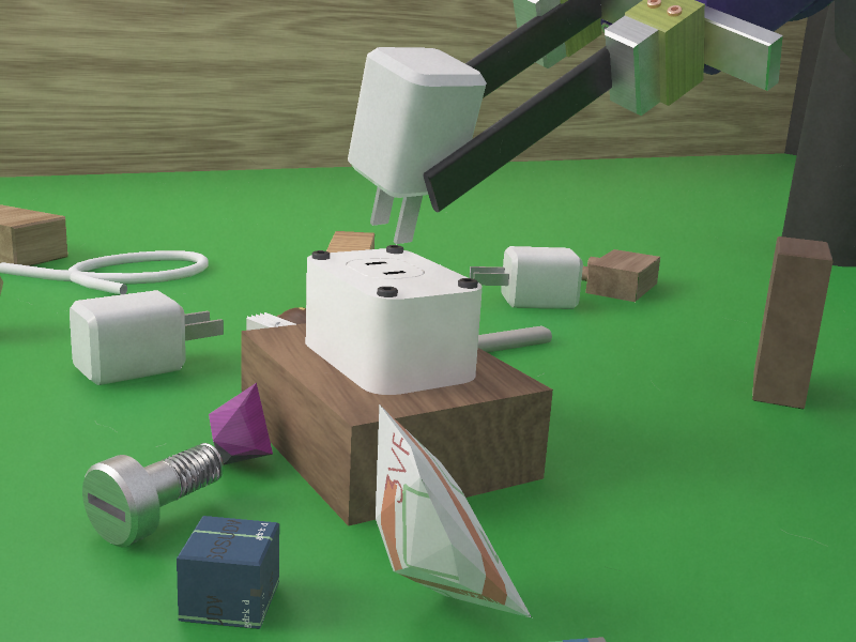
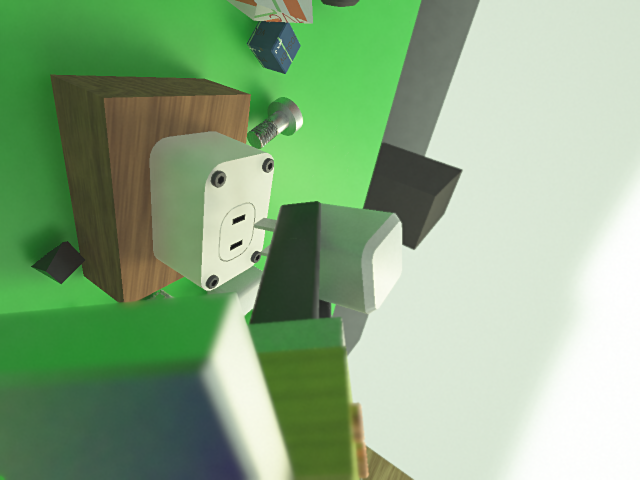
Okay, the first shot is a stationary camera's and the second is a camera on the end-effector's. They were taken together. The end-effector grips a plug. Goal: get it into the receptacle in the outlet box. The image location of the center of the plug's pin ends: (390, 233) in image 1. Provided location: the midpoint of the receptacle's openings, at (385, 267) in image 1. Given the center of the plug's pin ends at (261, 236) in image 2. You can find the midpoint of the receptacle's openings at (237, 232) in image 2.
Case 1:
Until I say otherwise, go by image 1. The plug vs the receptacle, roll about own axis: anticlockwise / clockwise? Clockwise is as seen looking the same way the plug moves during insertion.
Anticlockwise
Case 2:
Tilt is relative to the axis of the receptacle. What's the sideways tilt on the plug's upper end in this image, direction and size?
Right, 9.0°
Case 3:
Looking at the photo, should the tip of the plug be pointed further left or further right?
It should be pointed further right.
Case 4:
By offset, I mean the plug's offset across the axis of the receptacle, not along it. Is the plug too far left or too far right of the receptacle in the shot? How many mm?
Right, 1 mm
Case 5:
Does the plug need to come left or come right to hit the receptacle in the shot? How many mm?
Left, 1 mm
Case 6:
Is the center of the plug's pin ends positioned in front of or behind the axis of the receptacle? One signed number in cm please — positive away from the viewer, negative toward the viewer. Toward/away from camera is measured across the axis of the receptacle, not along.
-0.4
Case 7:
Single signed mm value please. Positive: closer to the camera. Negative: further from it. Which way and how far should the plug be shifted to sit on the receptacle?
-4
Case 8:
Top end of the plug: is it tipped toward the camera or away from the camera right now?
toward
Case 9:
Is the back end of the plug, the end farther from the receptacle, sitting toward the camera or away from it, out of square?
Toward the camera
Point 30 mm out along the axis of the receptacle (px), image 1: (389, 174)
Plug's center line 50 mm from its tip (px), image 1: (424, 78)
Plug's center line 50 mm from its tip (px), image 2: (374, 261)
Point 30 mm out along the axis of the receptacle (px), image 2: (294, 263)
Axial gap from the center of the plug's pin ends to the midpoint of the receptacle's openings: 1.2 cm
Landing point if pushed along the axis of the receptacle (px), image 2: (239, 224)
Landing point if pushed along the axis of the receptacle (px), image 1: (388, 270)
